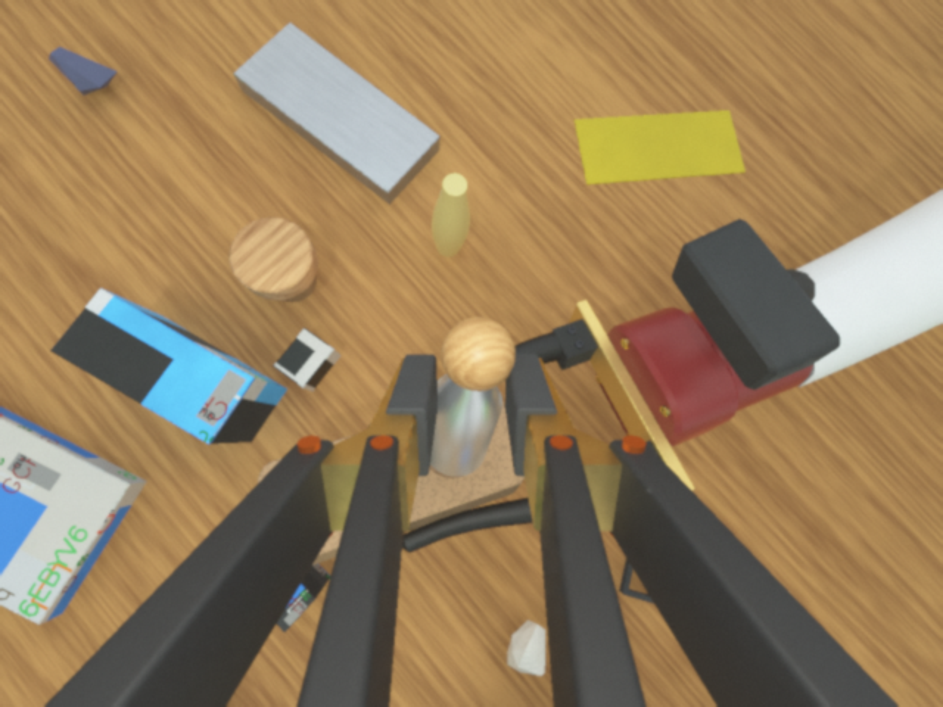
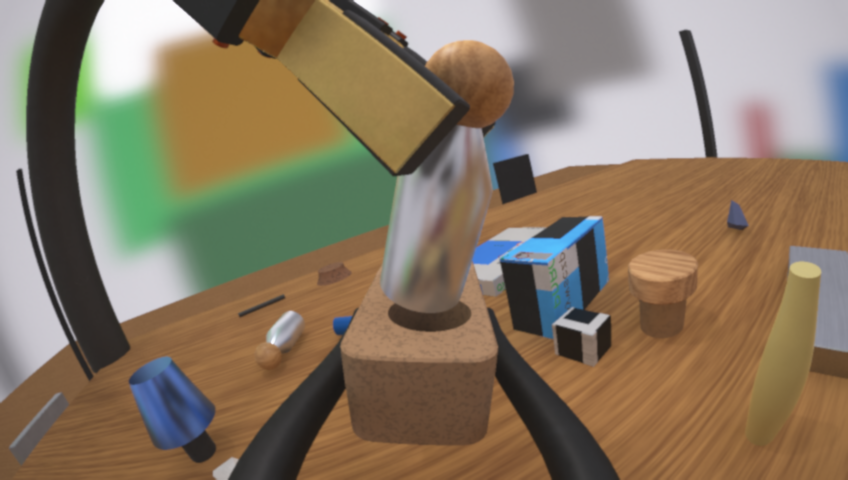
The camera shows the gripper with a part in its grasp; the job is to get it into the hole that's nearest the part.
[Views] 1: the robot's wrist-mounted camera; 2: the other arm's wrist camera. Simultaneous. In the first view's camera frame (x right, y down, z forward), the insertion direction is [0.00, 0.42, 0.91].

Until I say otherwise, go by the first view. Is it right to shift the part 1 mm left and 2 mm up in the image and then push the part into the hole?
Not yet. Swing the part's rear end 8.3° left and 15.2° down in the image, pivoting on its leading end. Then make that move, and slide it straight in.
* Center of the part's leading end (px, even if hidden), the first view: (455, 447)
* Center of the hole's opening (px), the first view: (452, 446)
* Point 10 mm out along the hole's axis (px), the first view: (451, 440)
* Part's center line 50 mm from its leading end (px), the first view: (474, 371)
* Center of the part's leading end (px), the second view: (420, 287)
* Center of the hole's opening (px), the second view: (429, 311)
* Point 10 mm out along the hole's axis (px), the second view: (429, 281)
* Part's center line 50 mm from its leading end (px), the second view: (460, 117)
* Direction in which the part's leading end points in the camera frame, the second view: [-0.19, 0.87, 0.45]
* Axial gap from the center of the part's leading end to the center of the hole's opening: 8 mm
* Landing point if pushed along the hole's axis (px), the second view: (420, 312)
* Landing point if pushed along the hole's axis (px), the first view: (455, 452)
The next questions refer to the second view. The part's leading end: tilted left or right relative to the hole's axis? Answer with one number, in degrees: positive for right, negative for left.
-11.2
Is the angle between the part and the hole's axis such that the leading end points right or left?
Left
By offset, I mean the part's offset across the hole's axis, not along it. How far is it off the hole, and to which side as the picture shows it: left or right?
3 mm to the left
